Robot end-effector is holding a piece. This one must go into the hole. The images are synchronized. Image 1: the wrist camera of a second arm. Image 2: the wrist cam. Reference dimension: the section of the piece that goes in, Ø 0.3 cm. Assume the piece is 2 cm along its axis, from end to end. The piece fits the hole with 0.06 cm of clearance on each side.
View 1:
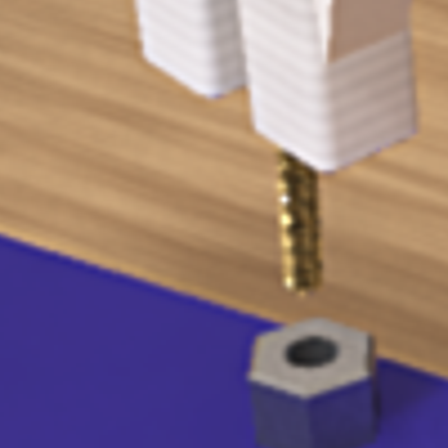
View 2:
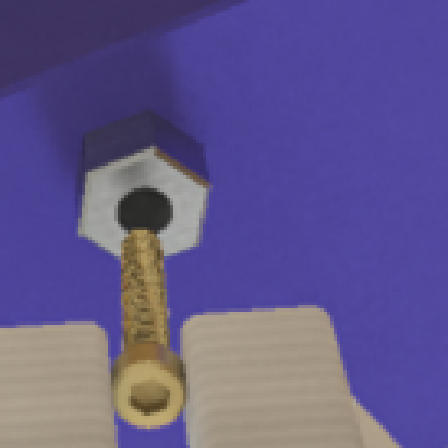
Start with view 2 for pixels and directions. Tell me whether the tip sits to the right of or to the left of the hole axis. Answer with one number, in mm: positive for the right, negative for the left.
-0.6
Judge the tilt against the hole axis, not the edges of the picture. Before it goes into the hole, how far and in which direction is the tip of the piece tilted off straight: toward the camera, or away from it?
5° away from the camera
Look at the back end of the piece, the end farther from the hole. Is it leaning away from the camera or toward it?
Toward it
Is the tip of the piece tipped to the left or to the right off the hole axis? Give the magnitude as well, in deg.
right, 2 deg
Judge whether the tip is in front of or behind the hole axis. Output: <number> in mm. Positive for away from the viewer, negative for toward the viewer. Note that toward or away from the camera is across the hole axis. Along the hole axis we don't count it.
-0.3
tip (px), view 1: [303, 285]
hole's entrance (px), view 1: [311, 352]
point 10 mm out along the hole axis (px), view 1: [299, 237]
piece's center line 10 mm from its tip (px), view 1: [297, 161]
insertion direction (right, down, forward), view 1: [0.02, 0.80, 0.60]
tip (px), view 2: [141, 247]
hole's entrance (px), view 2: [144, 212]
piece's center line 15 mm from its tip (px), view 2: [147, 352]
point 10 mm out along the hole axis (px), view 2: [154, 284]
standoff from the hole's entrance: 5.5 mm
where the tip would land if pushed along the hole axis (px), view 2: [136, 209]
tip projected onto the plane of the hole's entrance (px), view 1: [310, 347]
